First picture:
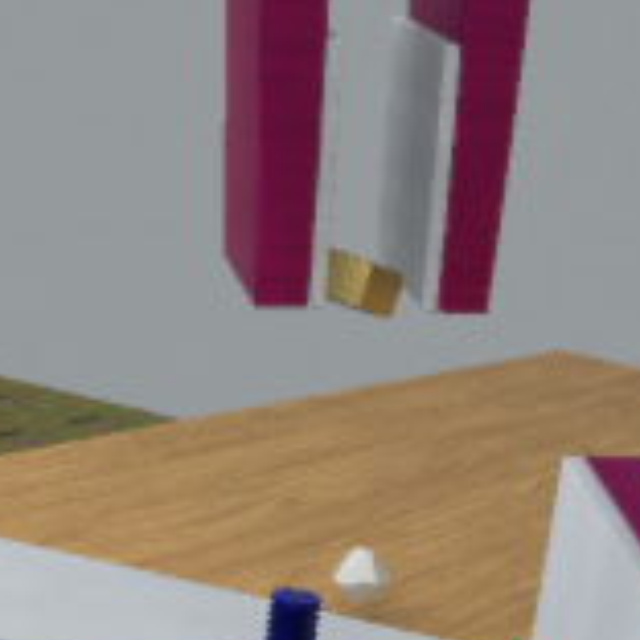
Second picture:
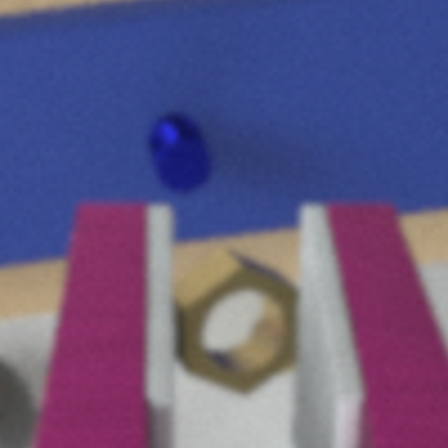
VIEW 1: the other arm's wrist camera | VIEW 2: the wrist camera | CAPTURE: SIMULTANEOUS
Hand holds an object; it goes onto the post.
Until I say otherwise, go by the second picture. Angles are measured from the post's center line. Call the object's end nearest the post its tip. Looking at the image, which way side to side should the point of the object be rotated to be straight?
Right
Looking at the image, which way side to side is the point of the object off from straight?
Left
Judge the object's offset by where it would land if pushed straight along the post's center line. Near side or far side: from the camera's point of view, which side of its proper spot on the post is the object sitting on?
Far side
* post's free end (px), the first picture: (296, 595)
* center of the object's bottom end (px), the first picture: (342, 302)
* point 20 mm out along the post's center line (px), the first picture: (320, 422)
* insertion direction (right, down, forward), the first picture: [-0.08, 0.94, 0.33]
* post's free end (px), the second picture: (184, 167)
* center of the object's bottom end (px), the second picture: (223, 311)
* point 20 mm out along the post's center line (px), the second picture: (204, 229)
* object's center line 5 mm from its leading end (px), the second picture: (244, 331)
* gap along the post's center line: 34 mm
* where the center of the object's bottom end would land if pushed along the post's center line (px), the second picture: (185, 190)
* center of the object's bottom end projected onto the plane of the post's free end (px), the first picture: (302, 602)
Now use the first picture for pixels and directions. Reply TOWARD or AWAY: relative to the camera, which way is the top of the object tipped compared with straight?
AWAY
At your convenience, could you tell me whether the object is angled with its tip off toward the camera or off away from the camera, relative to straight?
Toward
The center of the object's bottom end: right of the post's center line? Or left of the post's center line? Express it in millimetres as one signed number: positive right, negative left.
+1
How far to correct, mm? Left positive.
1 mm
